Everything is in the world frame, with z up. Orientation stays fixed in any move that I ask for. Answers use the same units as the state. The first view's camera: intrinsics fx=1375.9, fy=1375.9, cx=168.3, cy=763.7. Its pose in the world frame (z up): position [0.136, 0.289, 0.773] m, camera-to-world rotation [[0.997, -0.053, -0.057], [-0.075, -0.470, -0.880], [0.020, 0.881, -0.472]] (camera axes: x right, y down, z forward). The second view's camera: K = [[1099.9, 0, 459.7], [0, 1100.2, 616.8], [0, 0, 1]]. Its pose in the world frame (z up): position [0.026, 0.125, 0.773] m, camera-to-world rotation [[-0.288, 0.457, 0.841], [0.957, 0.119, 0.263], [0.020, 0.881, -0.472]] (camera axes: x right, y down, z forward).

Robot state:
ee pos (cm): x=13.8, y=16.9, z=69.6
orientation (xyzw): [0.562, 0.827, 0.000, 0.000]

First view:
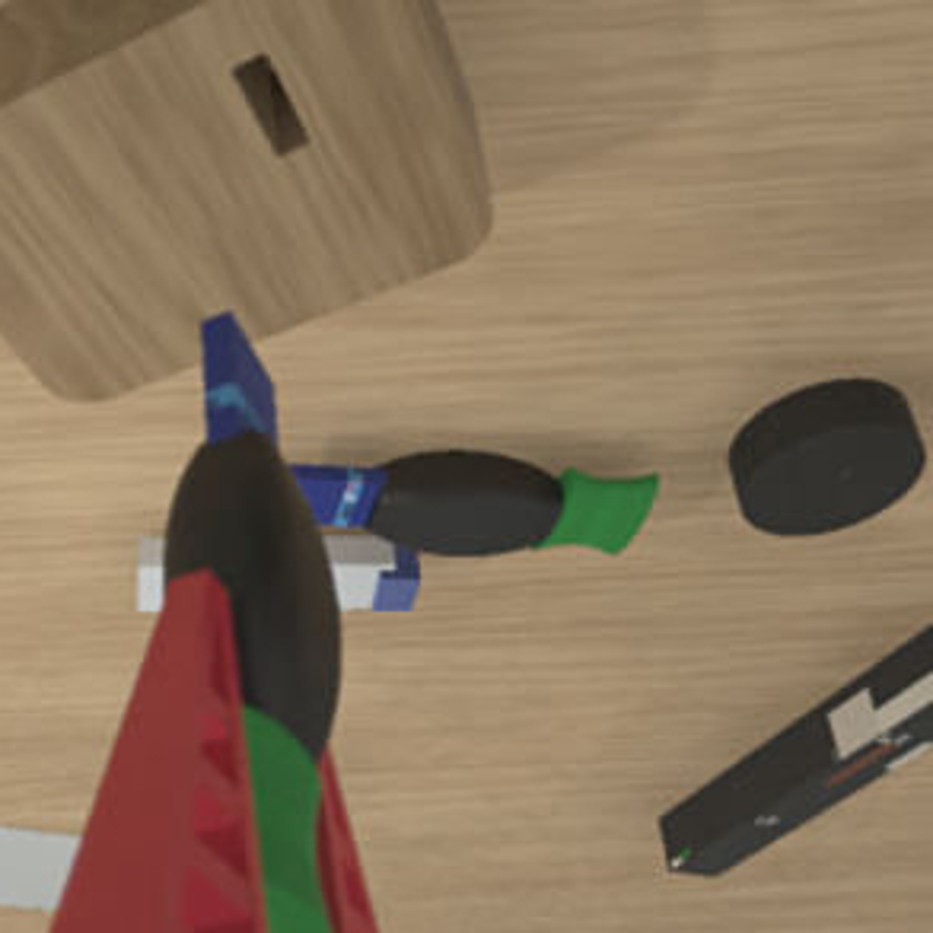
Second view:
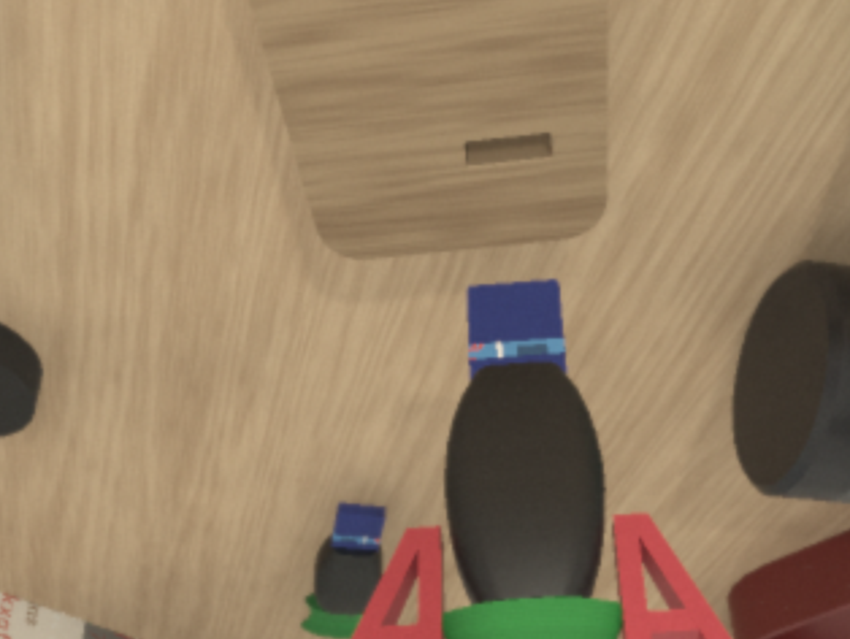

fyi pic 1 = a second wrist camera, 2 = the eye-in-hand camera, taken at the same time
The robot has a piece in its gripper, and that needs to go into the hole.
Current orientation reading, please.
[0.562, 0.827, 0.000, 0.000]

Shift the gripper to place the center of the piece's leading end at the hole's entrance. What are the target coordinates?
x=14.4, y=17.2, z=65.7

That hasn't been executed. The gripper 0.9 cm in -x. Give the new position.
x=12.9, y=16.9, z=69.6
